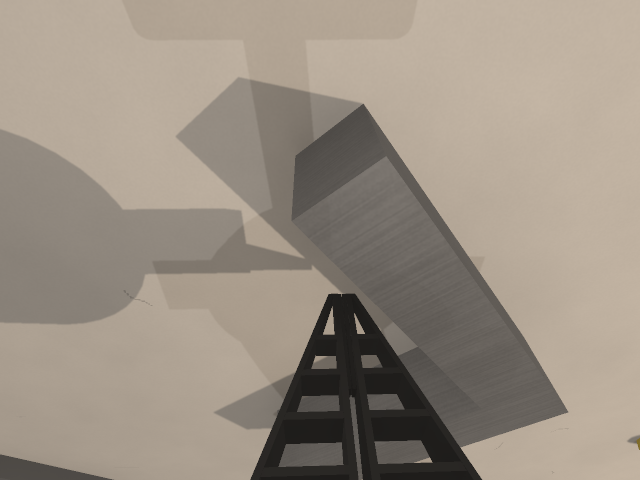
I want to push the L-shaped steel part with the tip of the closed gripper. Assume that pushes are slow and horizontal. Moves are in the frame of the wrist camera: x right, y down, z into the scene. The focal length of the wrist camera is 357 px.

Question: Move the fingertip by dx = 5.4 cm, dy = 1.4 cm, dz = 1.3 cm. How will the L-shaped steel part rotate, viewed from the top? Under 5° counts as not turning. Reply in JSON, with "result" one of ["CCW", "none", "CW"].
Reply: {"result": "CW"}

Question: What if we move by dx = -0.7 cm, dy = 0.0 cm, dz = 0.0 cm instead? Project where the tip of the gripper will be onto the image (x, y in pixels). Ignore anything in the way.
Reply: (320, 298)

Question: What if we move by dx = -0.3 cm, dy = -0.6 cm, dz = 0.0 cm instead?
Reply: (330, 279)

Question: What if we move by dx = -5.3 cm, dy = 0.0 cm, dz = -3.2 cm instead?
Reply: (120, 321)

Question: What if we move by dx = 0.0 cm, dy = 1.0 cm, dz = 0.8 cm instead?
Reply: (340, 324)

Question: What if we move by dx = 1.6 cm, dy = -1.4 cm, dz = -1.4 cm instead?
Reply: (400, 257)
